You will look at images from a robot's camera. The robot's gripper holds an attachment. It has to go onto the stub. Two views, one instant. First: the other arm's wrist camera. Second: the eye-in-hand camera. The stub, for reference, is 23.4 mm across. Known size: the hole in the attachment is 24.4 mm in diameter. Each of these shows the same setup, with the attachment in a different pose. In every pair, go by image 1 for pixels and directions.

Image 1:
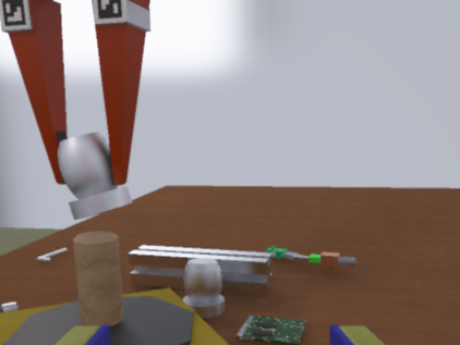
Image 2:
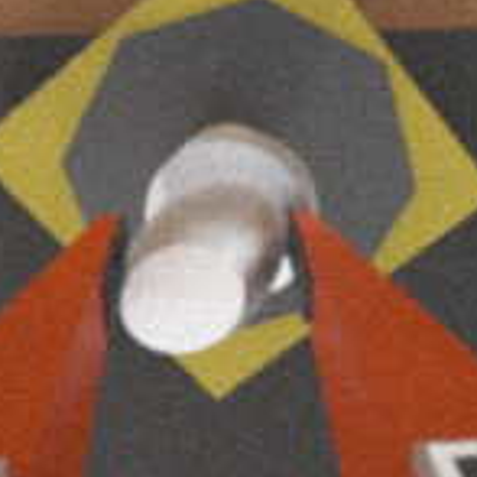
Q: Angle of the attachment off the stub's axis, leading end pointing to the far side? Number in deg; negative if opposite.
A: -7.4
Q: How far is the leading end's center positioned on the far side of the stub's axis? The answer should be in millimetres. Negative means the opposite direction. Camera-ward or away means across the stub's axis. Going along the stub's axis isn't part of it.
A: 9.1
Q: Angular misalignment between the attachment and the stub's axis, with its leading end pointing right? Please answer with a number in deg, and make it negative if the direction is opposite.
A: 13.4
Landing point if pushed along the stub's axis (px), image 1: [105, 230]

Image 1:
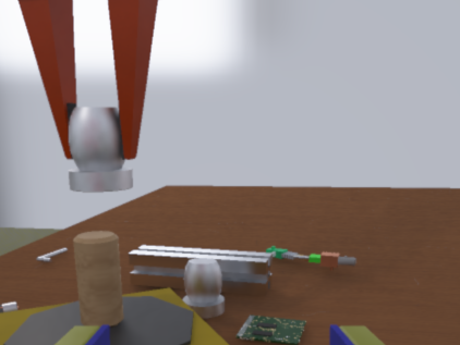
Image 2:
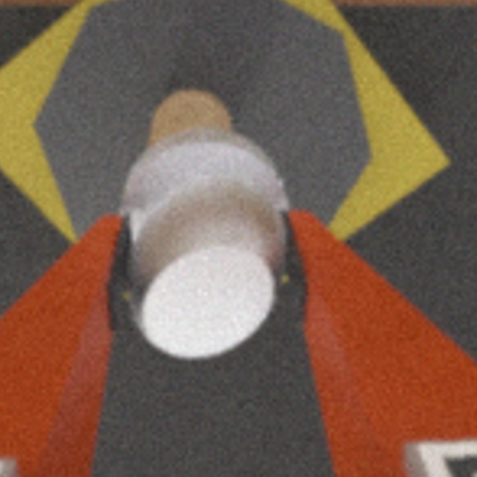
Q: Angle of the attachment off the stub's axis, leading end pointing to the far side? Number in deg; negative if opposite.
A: -0.2
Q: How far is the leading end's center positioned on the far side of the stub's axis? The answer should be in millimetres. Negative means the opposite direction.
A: 2.8
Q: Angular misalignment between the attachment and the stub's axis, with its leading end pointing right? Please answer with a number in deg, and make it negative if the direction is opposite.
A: -0.4
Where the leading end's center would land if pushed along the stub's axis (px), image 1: [105, 233]

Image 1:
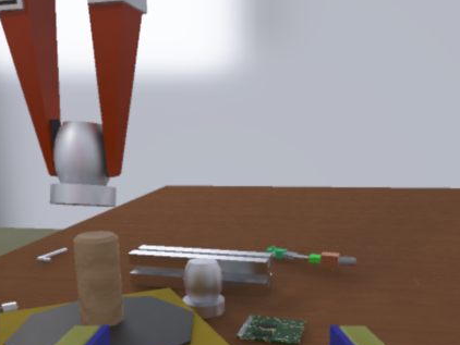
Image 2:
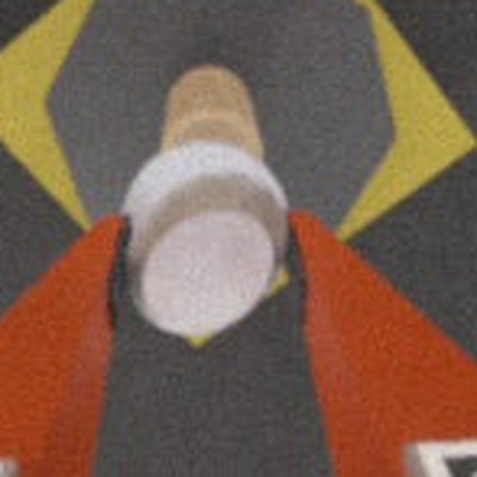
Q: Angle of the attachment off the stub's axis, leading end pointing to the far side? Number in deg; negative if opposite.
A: -10.1
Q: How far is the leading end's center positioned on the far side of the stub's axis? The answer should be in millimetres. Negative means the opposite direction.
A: -4.8
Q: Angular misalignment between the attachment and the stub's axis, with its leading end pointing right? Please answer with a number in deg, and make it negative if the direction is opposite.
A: -6.0
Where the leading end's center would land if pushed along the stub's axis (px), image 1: [86, 237]

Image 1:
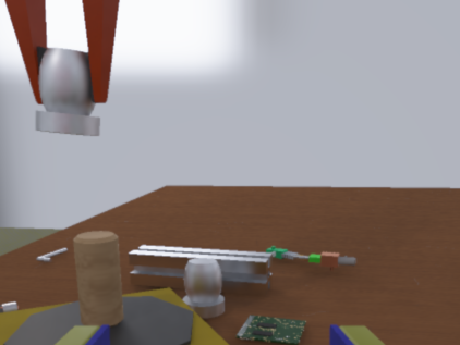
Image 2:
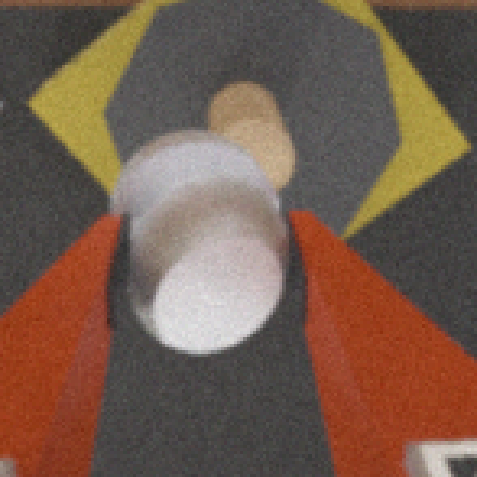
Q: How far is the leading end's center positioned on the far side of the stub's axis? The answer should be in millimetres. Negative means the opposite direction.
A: 15.9
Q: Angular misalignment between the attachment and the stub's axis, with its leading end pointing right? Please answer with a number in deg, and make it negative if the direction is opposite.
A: -6.7
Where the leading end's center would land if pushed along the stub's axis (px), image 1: [76, 230]

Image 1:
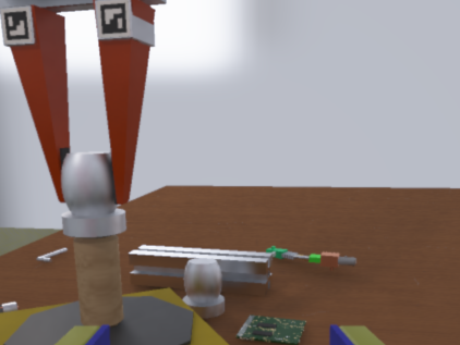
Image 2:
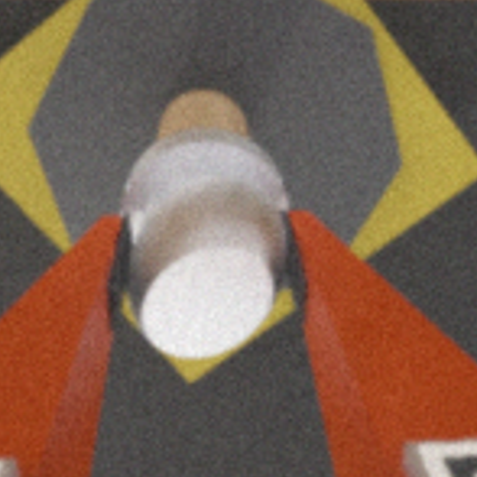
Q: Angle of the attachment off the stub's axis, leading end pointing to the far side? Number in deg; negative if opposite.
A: 0.0
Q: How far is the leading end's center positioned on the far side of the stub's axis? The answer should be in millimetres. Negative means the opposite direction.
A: 0.0
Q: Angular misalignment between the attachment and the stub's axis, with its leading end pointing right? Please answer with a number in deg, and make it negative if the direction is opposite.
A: 0.0
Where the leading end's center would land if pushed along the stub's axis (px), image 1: [95, 234]
